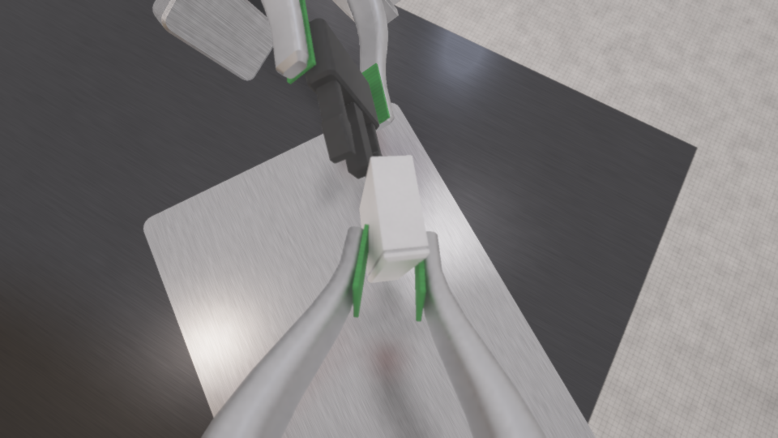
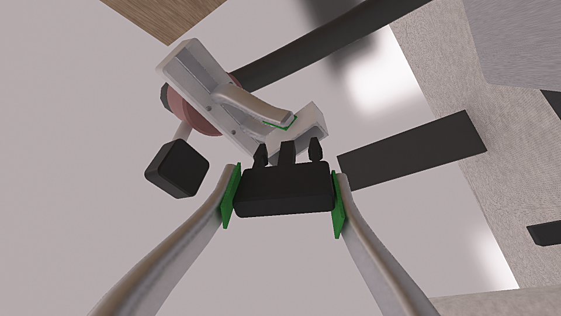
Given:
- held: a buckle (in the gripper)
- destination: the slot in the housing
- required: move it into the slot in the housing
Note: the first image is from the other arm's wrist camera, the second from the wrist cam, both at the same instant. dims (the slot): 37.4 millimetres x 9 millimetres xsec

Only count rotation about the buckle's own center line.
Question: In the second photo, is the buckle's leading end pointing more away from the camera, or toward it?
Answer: away

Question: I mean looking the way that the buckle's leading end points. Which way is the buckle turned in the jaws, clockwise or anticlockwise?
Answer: anticlockwise
